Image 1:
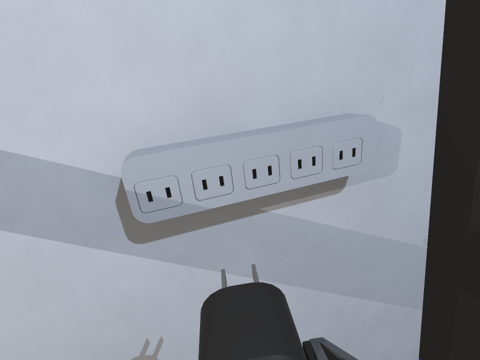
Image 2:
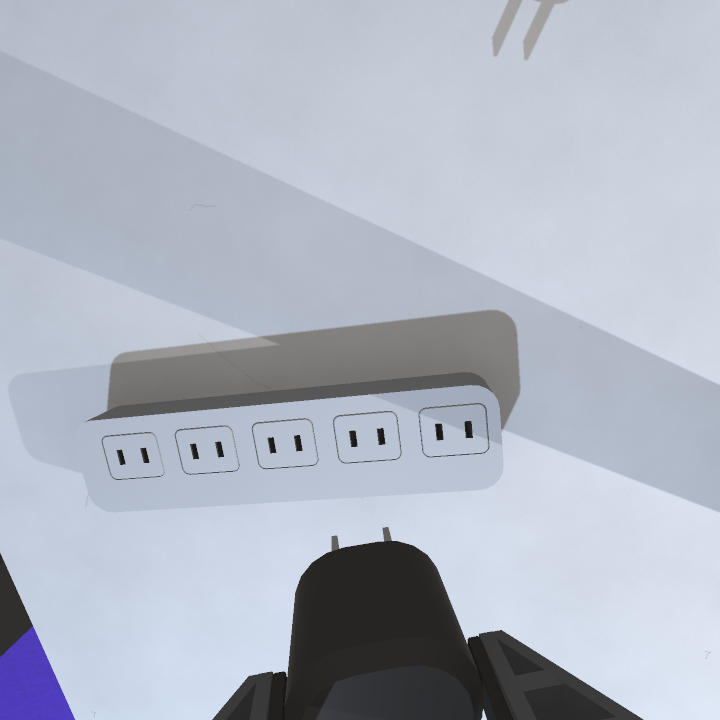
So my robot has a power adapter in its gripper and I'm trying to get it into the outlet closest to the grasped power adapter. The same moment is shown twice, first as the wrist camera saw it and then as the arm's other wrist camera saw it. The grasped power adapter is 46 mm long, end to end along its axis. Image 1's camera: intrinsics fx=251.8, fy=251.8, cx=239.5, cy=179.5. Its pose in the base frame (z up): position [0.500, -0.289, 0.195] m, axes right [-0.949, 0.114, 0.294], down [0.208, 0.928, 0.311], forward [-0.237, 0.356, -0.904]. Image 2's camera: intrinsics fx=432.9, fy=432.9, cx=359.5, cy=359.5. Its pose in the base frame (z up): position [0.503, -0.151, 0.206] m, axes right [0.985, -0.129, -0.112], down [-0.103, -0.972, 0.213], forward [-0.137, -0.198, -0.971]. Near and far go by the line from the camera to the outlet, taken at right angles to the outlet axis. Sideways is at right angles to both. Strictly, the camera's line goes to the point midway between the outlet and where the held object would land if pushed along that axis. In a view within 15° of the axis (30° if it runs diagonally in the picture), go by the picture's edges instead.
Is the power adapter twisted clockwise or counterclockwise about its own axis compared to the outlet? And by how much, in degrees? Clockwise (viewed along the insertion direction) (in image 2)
0°
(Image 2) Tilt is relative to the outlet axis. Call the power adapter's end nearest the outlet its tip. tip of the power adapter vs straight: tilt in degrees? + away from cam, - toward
+5°
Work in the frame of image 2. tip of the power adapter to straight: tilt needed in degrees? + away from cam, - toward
-5°
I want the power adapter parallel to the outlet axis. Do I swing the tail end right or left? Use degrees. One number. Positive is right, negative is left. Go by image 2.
-10
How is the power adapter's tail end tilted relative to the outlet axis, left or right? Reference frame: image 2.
right
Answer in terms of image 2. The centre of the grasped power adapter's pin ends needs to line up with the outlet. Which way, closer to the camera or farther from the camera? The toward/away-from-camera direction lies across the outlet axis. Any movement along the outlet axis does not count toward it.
farther
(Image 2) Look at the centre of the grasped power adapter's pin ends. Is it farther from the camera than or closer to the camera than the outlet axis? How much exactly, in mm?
closer, 10 mm
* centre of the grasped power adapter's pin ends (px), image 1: (238, 272)
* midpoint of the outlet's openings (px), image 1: (213, 182)
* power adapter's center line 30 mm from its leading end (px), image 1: (248, 340)
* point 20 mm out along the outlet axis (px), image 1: (219, 192)
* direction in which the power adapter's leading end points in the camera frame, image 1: [-0.10, -0.36, 0.93]
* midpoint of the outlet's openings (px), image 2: (367, 437)
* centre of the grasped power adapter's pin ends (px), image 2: (361, 542)
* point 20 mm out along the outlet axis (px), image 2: (362, 456)
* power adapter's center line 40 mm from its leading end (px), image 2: (382, 690)
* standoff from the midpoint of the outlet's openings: 88 mm
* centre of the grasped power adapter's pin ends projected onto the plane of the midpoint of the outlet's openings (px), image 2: (382, 419)
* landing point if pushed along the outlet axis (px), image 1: (204, 195)
